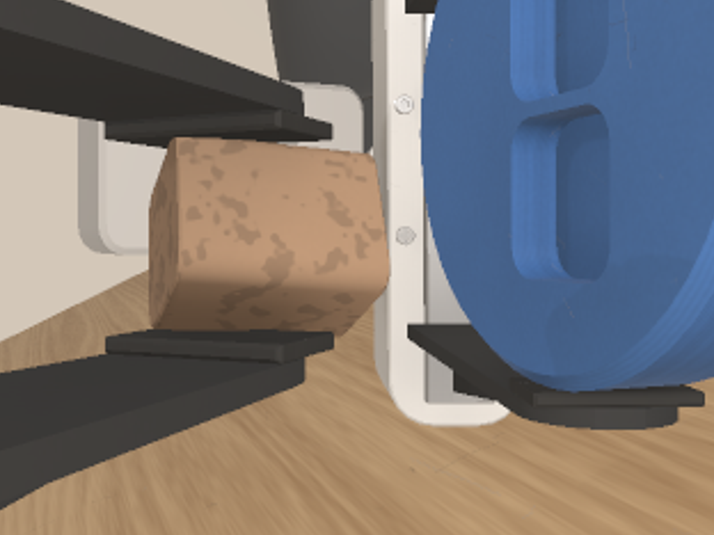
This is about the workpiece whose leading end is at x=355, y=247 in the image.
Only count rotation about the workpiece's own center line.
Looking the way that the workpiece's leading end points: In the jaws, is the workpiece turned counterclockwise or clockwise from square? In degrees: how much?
28° counterclockwise

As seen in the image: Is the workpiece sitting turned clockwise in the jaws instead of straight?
no

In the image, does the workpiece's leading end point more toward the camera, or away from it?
away

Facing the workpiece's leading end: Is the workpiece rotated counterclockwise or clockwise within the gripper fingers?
clockwise
